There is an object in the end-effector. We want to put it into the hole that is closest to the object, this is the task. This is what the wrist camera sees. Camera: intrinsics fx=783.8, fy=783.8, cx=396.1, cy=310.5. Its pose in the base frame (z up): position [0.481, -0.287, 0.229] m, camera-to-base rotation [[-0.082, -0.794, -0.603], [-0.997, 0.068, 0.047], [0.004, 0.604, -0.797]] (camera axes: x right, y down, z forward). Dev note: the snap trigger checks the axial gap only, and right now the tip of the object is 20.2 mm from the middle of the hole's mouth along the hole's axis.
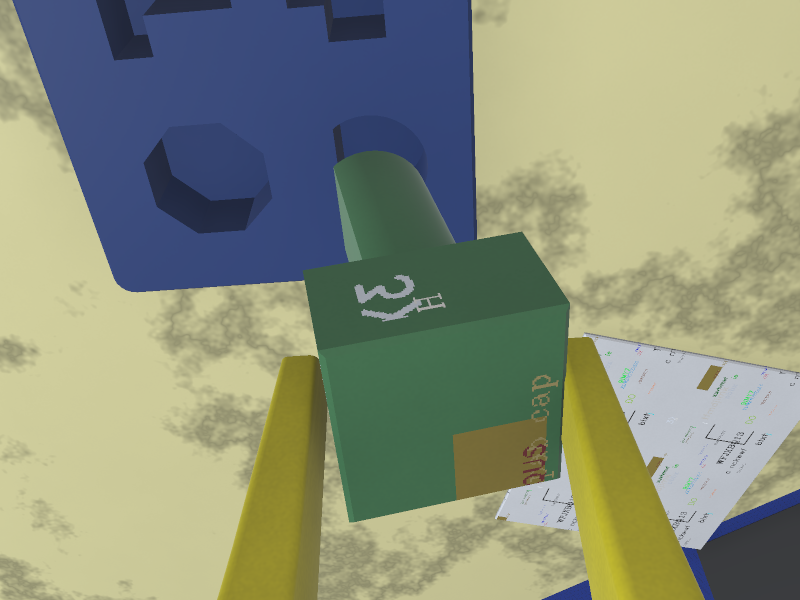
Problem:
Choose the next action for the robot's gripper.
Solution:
Swing the object's tail end 11 degrees left and 3 degrees away from the camera, pivoting on its tip. Then guide it straight in.
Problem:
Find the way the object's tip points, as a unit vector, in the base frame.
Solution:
[-0.02, 0.19, -0.98]
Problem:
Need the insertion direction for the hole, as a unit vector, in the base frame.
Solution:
[0.00, 0.00, -1.00]
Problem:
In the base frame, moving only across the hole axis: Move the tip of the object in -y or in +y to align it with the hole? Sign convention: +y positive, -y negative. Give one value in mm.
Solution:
0
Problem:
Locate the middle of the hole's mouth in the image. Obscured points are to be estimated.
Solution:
(371, 168)
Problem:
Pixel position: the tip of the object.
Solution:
(371, 203)
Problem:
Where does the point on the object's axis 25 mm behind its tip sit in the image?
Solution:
(389, 252)
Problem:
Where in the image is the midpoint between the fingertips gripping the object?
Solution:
(437, 370)
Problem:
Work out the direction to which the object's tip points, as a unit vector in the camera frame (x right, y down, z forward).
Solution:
[-0.19, -0.56, 0.80]
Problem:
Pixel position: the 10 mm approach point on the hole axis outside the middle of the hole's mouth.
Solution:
(371, 185)
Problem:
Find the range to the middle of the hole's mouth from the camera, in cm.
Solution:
22.4 cm
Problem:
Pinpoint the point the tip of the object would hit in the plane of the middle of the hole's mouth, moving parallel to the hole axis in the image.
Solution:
(372, 168)
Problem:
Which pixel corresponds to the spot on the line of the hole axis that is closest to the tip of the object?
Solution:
(370, 204)
